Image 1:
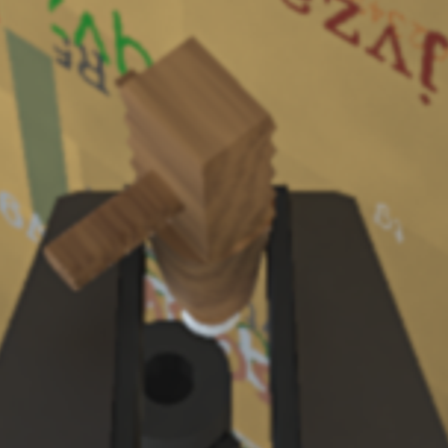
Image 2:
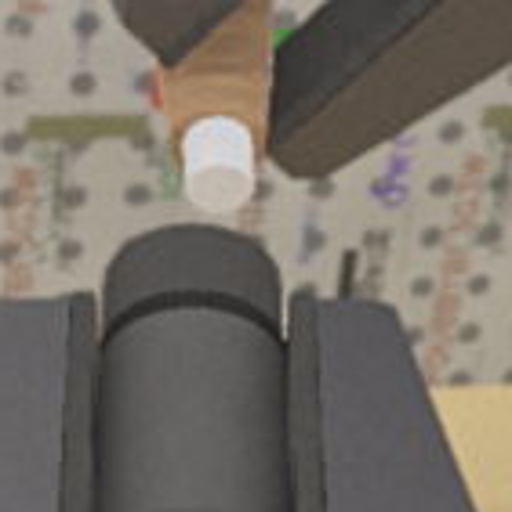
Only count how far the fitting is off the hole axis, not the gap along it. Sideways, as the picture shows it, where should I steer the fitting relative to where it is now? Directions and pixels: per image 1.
Further left
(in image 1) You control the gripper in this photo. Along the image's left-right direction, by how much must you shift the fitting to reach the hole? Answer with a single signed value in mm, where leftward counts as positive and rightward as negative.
+4.1 mm
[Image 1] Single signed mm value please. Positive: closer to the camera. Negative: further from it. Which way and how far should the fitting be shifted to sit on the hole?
0.7
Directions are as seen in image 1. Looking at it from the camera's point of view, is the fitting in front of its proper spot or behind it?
behind
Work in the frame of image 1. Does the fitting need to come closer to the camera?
Yes.
